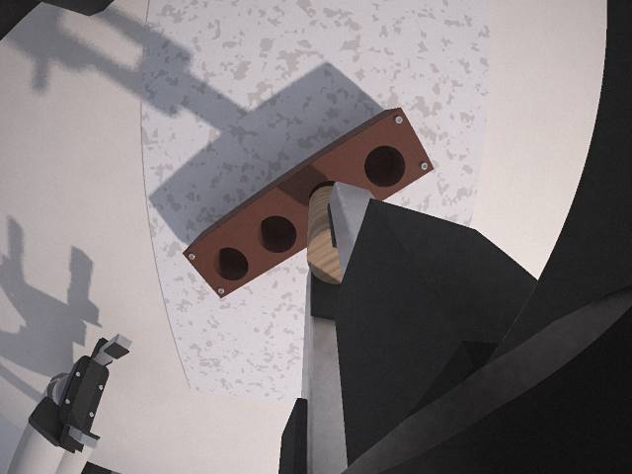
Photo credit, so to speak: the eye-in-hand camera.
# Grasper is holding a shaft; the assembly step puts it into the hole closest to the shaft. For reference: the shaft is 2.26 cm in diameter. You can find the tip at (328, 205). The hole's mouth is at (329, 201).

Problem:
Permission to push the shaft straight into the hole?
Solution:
Yes. It's lined up and straight, so push it straight in.
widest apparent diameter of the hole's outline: 42 px
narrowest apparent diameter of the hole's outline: 40 px
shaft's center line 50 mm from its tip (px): (335, 239)
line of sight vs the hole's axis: 15°
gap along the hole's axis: 9.5 mm
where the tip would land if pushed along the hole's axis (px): (328, 201)
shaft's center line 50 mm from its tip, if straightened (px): (334, 239)
